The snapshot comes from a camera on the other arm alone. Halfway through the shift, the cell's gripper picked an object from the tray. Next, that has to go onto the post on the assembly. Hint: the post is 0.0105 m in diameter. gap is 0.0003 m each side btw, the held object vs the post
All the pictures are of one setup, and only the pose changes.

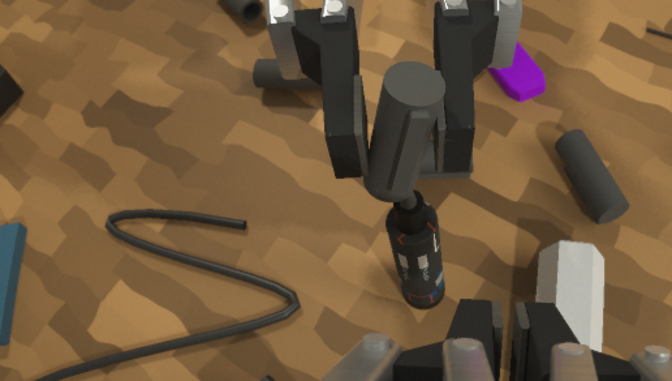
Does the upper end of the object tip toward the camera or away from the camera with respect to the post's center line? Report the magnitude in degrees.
2° away
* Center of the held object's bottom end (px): (388, 181)
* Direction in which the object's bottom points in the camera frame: [-0.22, 0.47, 0.86]

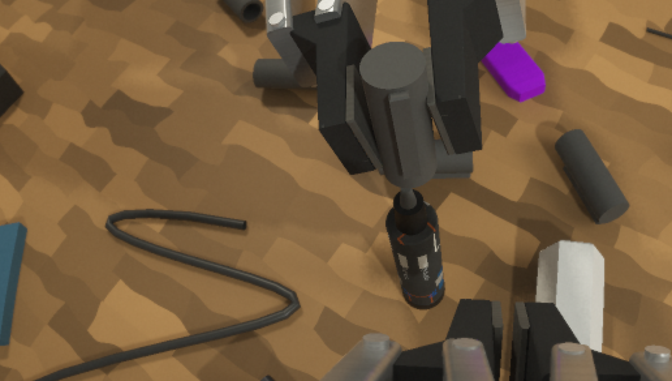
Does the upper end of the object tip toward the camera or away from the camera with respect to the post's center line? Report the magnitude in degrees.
2° away
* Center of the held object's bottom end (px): (409, 166)
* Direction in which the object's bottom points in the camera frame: [0.05, 0.43, 0.90]

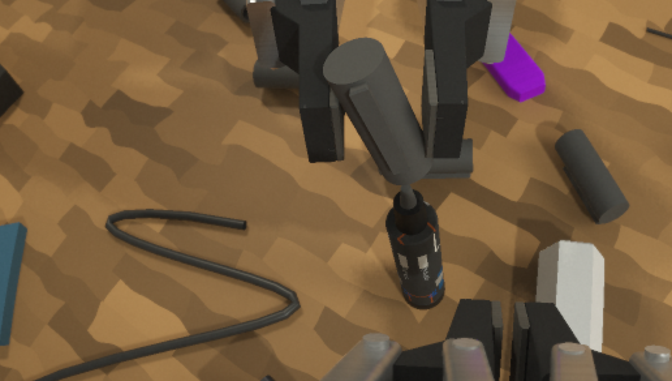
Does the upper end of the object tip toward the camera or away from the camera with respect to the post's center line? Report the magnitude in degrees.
6° away
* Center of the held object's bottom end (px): (407, 163)
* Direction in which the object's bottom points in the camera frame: [0.26, 0.46, 0.85]

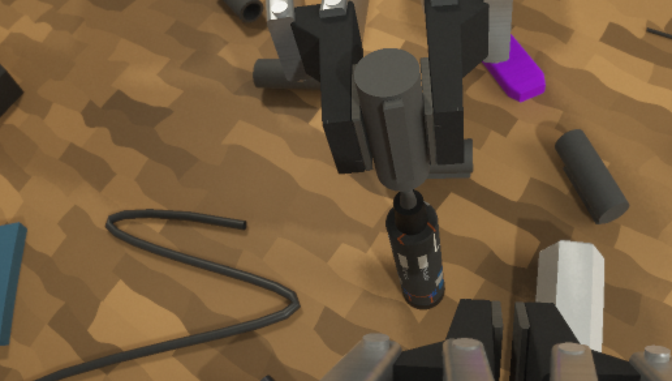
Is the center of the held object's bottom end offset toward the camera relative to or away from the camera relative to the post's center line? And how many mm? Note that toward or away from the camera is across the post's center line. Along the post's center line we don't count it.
0.0 mm
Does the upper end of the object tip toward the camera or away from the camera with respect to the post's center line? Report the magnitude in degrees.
0°
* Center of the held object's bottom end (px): (403, 169)
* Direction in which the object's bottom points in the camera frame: [0.04, 0.41, 0.91]

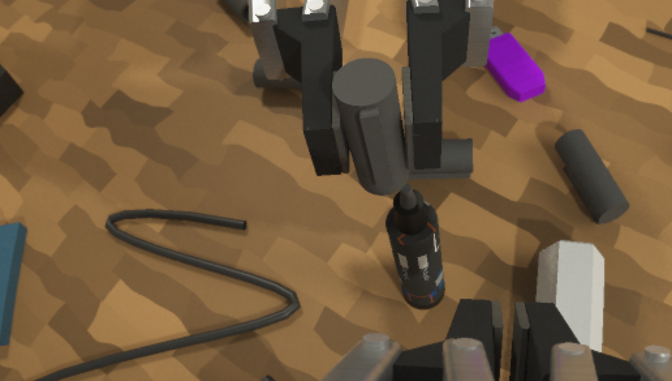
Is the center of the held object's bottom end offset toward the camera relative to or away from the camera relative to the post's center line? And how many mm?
2.8 mm away
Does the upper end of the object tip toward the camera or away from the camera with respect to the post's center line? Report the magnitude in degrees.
0°
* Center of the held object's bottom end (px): (383, 173)
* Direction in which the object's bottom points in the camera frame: [0.04, 0.41, 0.91]

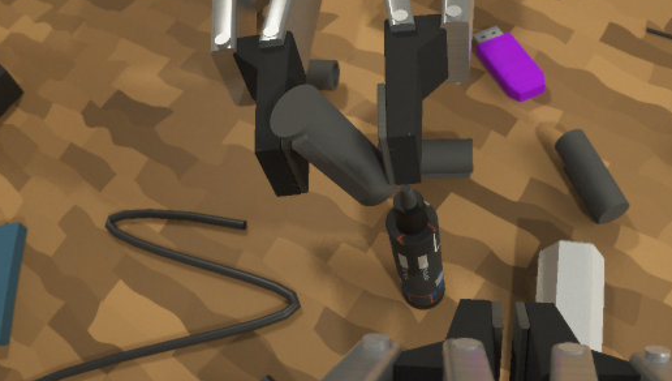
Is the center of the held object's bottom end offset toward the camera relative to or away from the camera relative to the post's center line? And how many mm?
2.0 mm away
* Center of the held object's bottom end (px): (376, 183)
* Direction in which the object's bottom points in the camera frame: [0.41, 0.34, 0.85]

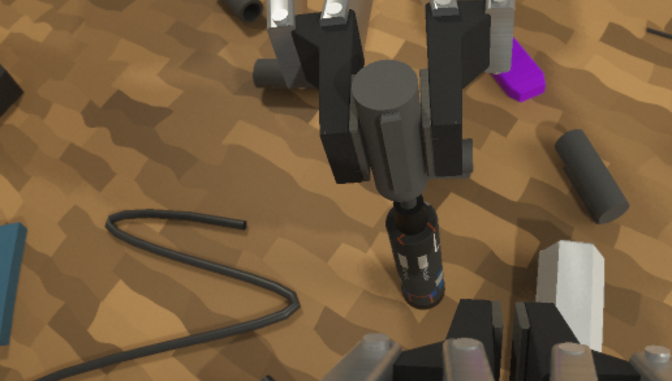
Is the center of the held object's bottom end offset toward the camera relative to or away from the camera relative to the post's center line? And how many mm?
2.6 mm toward
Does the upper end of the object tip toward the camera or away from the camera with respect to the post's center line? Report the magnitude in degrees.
0°
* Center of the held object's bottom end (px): (401, 179)
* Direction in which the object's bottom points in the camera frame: [0.04, 0.41, 0.91]

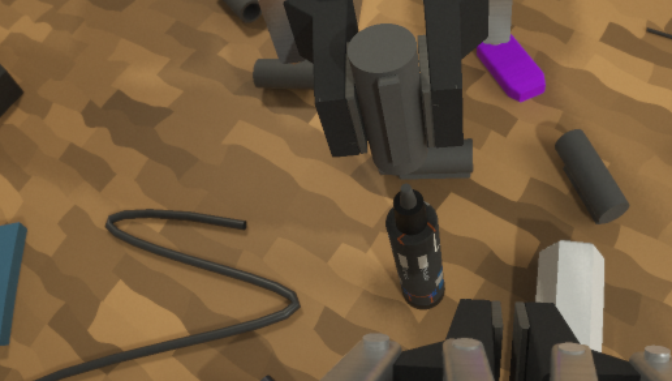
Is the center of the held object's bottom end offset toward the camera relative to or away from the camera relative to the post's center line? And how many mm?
0.0 mm
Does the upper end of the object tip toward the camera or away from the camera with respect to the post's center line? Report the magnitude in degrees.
0°
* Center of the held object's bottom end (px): (399, 152)
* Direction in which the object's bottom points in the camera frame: [0.04, 0.41, 0.91]
